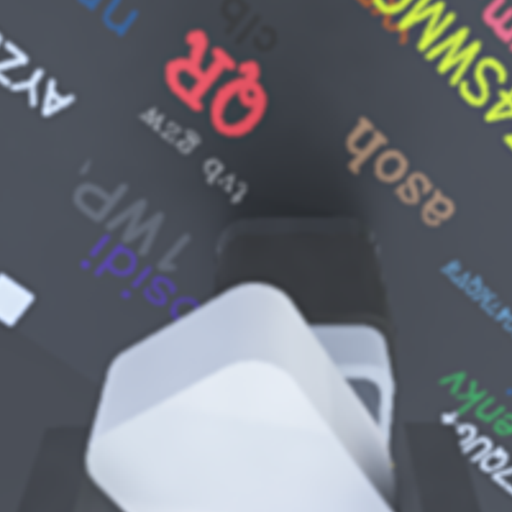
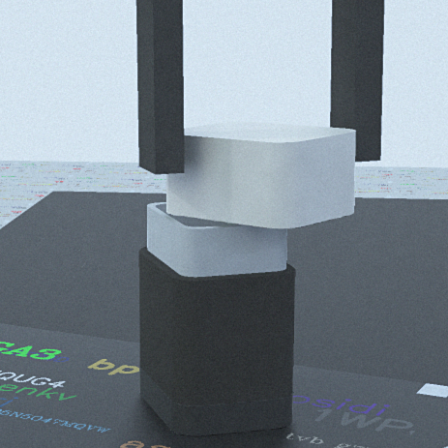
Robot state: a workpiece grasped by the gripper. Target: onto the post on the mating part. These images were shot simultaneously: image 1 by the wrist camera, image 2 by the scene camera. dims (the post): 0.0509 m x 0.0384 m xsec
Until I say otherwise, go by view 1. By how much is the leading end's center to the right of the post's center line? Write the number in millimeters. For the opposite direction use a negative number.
-11.4
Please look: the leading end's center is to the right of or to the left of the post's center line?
Left
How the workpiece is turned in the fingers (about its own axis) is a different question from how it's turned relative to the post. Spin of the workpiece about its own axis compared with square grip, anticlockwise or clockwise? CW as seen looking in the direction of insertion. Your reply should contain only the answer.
Anticlockwise
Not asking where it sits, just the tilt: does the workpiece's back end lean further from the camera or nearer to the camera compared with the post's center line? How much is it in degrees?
1.0° further
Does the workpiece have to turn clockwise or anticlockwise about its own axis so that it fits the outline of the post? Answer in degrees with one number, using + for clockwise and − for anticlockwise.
31.6
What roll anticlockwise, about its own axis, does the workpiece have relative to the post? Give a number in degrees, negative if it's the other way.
31.6
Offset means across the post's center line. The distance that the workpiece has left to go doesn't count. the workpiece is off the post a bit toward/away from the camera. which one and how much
toward, 13.9 mm
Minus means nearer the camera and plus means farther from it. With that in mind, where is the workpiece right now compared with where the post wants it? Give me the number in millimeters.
-13.9 mm
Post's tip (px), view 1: (303, 459)
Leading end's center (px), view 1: (252, 415)
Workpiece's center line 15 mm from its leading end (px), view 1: (250, 458)
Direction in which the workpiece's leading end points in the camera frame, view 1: [0.02, -0.61, 0.79]
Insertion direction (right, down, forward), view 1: [0.02, -0.60, 0.80]
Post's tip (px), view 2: (214, 212)
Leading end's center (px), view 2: (259, 212)
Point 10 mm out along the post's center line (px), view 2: (215, 184)
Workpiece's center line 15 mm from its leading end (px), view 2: (259, 169)
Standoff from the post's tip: 2.0 mm
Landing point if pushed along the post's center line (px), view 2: (258, 218)
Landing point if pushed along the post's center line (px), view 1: (252, 410)
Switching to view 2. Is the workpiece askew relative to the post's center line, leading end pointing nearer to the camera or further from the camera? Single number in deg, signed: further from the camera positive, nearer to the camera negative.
-0.8
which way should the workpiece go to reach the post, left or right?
left
